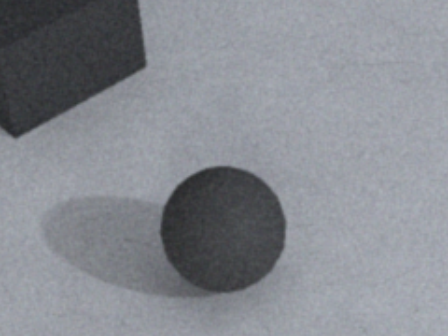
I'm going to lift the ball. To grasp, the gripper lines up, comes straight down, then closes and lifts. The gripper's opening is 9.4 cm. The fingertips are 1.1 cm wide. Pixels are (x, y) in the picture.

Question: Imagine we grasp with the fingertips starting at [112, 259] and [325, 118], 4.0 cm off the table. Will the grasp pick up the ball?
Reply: No.
